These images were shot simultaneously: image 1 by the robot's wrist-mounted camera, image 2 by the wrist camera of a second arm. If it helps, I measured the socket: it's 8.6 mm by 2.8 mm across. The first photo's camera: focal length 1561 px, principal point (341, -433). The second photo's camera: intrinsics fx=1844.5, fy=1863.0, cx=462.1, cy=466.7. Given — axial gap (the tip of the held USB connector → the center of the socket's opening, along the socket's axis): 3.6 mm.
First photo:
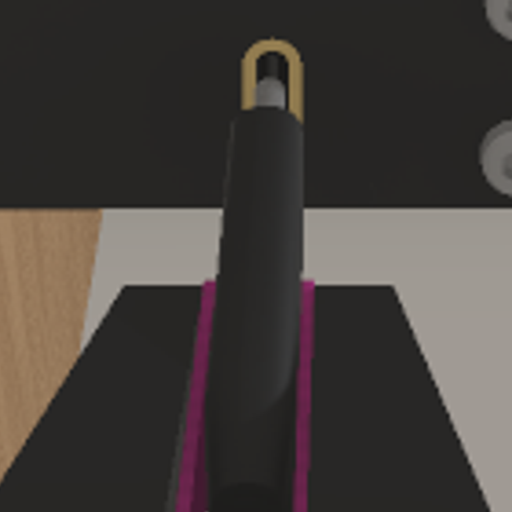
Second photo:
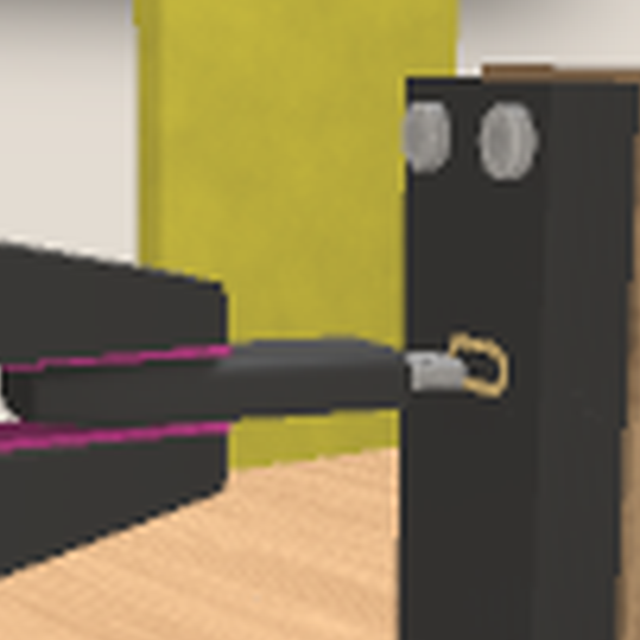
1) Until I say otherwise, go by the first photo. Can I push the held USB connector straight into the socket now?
Yes. It's lined up and straight, so guide it straight in.

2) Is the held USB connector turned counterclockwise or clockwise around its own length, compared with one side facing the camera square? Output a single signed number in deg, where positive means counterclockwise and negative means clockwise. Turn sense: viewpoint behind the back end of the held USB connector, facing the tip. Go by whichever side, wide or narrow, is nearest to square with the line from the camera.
3
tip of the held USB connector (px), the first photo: (270, 121)
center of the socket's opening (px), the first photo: (272, 95)
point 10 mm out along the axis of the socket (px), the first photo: (267, 169)
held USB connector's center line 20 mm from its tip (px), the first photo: (261, 290)
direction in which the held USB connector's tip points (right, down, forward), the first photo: [-0.01, -0.25, 0.97]
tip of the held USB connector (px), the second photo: (444, 368)
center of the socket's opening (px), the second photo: (476, 365)
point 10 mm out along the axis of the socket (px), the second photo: (384, 371)
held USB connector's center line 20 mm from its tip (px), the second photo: (250, 379)
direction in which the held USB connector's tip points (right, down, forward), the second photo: [0.86, -0.08, 0.51]
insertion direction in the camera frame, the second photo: [0.86, -0.08, 0.51]
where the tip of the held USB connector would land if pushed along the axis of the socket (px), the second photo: (476, 366)
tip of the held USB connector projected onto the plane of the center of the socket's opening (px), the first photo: (271, 96)
